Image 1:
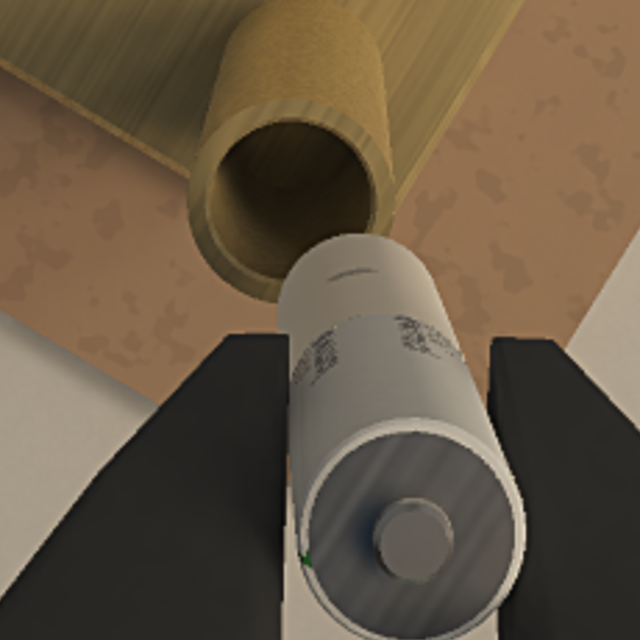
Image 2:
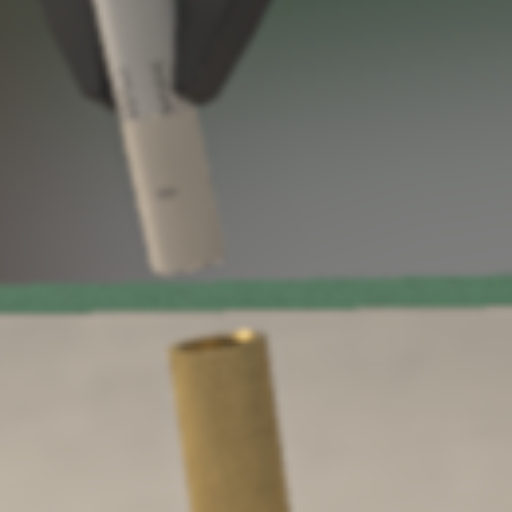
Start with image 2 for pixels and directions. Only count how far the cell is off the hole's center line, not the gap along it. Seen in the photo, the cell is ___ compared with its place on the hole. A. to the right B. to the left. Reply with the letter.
B
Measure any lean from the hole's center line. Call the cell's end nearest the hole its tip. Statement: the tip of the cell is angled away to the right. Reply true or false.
true
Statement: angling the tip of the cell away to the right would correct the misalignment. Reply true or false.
false
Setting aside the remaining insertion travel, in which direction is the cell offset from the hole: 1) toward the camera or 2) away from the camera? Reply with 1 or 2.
2
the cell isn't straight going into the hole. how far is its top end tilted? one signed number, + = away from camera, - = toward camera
-2°
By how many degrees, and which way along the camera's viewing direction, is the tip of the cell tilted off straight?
2° away from the camera
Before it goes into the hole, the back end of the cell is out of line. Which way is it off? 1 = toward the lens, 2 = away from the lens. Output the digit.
1
